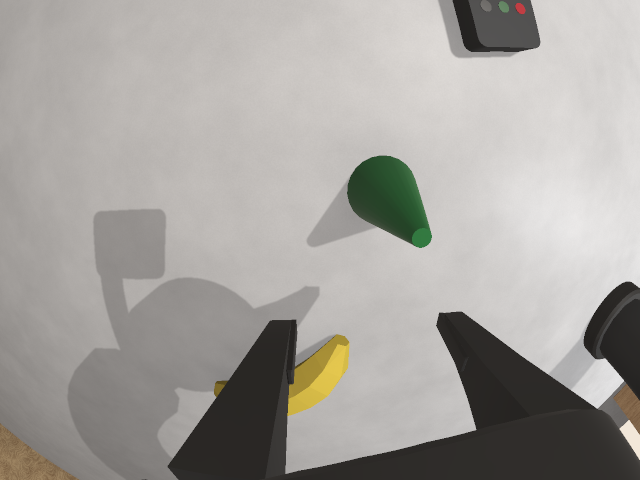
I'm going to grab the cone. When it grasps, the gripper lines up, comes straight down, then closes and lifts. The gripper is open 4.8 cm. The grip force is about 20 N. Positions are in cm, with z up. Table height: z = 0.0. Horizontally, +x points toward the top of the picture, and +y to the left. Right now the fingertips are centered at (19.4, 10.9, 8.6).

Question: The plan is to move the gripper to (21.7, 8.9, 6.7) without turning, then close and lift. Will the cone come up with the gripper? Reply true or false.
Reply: true

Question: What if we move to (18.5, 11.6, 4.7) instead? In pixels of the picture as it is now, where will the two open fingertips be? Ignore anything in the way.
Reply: (286, 286) and (391, 284)

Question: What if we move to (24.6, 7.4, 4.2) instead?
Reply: (387, 148) and (488, 154)

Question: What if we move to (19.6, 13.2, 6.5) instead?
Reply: (242, 284) and (366, 282)

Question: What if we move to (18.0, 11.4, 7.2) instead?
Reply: (288, 330) and (408, 326)
